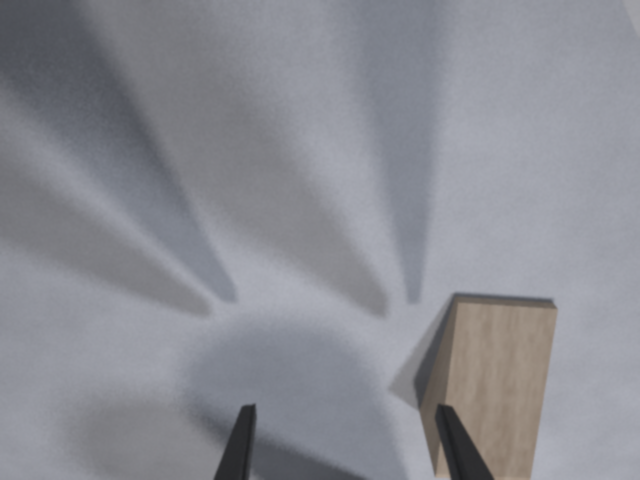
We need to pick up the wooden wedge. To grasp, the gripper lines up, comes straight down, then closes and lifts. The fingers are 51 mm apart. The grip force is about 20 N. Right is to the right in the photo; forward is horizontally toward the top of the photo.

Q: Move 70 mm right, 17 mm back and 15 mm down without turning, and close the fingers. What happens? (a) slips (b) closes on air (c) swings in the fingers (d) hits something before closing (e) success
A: d
